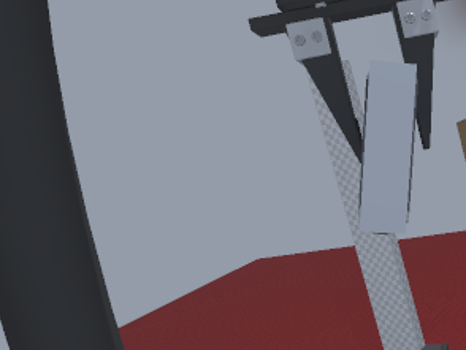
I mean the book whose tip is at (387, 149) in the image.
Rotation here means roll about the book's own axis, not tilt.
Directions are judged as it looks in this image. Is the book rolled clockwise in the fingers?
Yes

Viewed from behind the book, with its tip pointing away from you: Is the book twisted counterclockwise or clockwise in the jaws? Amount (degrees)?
Counterclockwise, 17 degrees
